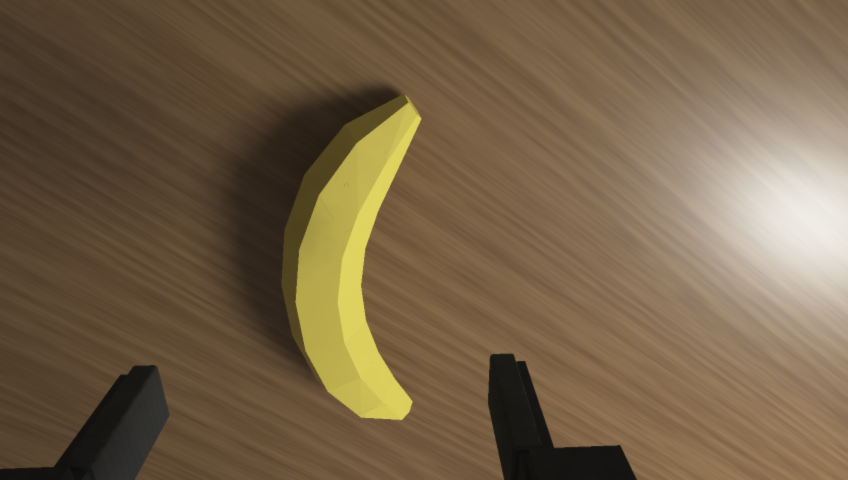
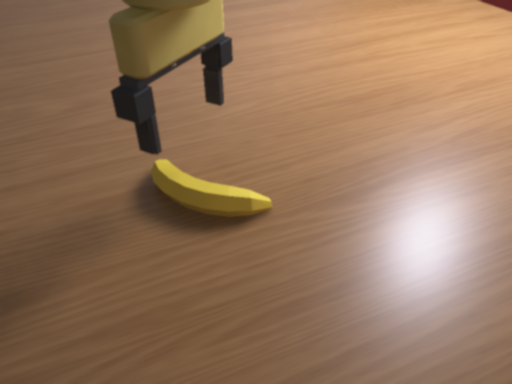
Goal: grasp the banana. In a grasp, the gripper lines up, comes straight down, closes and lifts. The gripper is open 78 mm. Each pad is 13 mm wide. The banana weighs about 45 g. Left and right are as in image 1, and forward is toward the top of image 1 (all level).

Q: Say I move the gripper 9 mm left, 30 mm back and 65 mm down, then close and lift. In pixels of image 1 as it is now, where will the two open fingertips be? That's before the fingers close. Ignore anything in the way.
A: (223, 341) and (435, 334)

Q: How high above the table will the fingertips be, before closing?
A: 7 mm

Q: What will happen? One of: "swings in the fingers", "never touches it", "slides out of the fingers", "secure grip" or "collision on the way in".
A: secure grip

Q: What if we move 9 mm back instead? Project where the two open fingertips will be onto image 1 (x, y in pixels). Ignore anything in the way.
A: (171, 420) and (486, 408)

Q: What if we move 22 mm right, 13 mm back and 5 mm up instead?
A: (257, 444) and (577, 432)
